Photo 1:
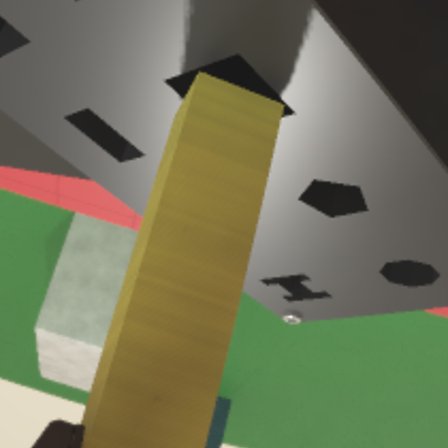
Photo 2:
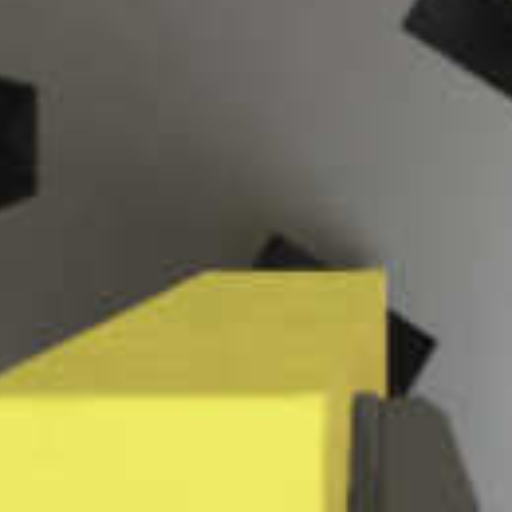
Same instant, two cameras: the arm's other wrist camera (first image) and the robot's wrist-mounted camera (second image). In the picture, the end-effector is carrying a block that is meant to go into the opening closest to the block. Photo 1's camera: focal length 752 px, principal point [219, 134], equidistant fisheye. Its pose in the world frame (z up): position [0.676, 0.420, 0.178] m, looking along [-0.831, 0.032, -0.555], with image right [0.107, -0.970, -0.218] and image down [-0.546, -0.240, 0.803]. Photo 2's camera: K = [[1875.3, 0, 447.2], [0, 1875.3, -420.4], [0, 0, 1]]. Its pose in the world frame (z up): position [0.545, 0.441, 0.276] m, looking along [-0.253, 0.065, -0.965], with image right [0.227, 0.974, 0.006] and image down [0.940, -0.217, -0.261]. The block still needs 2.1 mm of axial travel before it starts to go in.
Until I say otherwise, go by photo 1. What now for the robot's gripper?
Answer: Turn the block 32° clockwise, as seen from its back end. Move the block 0.0010 m towards the camera. Then guide it straight in.
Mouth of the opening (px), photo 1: [229, 96]
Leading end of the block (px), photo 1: [227, 109]
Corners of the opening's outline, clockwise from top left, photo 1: [163, 80], [238, 53], [296, 113], [221, 134]
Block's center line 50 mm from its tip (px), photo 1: [155, 374]
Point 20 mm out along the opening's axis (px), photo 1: [204, 189]
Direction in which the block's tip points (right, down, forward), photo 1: [0.22, -0.82, 0.53]
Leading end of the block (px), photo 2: [295, 367]
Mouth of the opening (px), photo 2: [302, 375]
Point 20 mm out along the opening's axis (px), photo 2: [284, 412]
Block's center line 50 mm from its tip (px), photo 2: [234, 455]
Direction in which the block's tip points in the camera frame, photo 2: [0.00, 0.29, 0.96]
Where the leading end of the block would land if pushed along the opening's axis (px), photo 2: [297, 364]
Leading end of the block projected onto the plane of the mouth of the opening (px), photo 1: [230, 100]
